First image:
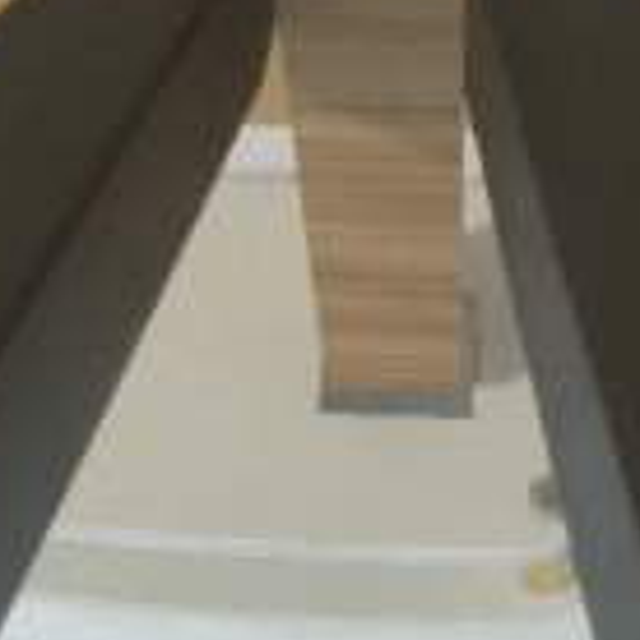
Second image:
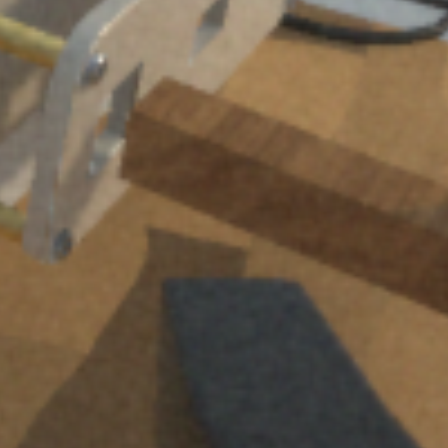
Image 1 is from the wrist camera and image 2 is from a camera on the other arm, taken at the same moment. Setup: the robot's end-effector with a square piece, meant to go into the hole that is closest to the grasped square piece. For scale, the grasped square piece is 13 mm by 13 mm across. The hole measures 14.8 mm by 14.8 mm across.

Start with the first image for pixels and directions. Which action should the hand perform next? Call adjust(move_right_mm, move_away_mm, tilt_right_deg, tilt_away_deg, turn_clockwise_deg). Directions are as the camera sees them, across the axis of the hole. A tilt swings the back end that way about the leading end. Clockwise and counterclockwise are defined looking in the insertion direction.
adjust(0.4, 0.6, 0, 0, 0)

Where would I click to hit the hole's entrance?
(400, 348)

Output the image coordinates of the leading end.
(396, 335)

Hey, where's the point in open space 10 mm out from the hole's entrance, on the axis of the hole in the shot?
(397, 304)

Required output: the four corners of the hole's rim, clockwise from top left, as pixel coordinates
(333, 286), (473, 289), (472, 412), (324, 408)

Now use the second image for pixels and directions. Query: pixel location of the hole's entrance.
(115, 120)

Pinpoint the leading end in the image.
(141, 126)

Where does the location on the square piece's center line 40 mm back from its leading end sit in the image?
(378, 222)

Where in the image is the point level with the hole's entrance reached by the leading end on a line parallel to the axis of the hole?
(117, 116)

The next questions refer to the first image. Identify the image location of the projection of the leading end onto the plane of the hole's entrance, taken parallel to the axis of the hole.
(397, 354)

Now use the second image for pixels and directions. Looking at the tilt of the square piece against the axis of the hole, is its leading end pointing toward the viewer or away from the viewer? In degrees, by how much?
0°
